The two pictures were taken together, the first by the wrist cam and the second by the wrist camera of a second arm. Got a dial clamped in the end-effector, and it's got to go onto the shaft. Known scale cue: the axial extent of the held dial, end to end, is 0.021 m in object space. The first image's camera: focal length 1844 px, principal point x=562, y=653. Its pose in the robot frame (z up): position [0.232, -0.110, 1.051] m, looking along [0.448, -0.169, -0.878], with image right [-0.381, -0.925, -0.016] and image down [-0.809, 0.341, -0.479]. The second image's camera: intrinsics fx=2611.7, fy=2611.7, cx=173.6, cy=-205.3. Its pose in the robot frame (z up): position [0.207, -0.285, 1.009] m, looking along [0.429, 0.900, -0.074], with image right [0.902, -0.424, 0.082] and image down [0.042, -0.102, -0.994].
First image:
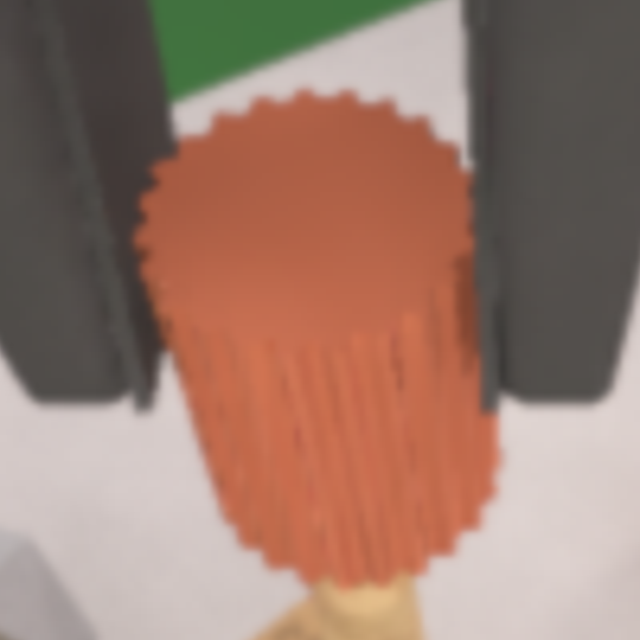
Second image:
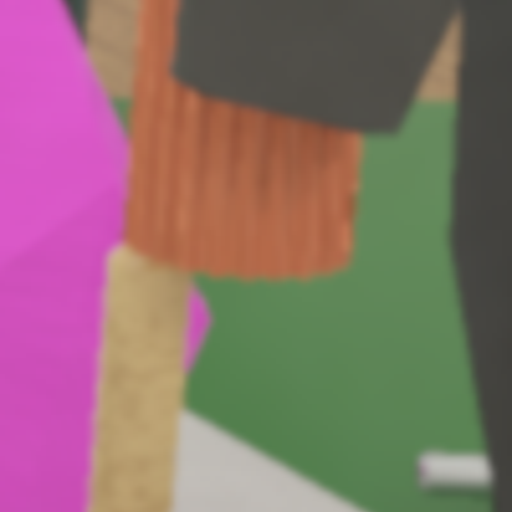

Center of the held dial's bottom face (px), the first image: x=358, y=468
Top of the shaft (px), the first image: x=357, y=558
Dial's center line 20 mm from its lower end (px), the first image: x=311, y=232
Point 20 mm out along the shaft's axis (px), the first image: x=308, y=333
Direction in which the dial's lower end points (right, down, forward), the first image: [0.02, 0.48, 0.88]
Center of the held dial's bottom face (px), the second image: x=235, y=248
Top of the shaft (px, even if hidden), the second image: x=152, y=245
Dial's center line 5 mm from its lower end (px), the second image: x=241, y=180
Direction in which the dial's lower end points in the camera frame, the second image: [-0.08, 0.99, 0.07]
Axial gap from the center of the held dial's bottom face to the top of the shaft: 0.2 mm
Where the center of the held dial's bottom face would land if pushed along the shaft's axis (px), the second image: x=235, y=250
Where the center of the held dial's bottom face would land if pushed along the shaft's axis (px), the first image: x=358, y=469

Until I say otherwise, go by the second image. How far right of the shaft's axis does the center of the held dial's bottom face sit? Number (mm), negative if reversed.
6.0

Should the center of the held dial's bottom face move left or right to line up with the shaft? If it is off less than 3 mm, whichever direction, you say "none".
Left

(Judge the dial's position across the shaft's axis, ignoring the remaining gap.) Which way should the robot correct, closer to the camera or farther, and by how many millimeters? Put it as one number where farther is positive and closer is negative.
-0.7 mm

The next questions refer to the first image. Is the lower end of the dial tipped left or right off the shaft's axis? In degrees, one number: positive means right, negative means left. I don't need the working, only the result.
0
